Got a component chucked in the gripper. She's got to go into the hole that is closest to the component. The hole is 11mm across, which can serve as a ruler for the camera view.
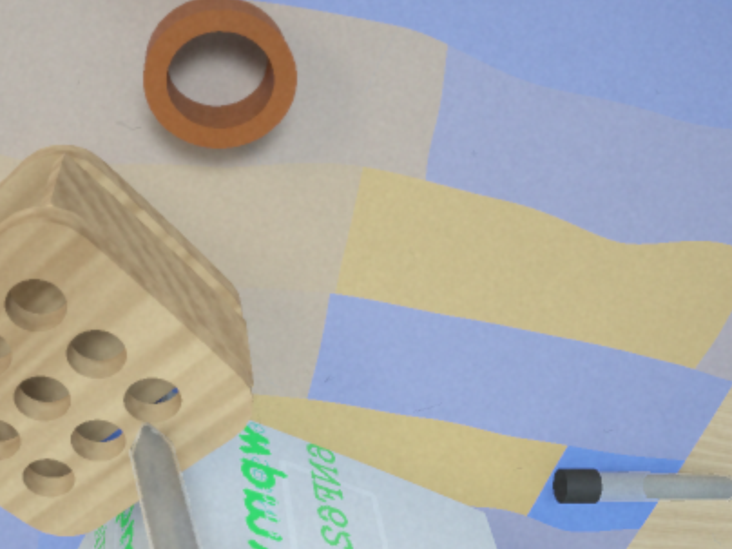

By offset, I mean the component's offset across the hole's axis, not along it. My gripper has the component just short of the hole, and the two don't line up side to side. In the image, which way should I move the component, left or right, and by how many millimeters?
Right, 1.2 mm
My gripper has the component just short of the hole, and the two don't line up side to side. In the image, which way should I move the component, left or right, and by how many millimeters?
Right, 1.2 mm
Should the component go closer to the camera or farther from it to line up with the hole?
Closer
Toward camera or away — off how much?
3.5 mm away from the camera.
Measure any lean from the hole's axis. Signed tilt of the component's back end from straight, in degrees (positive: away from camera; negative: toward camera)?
-2°
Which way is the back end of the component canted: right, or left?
It's canted right.
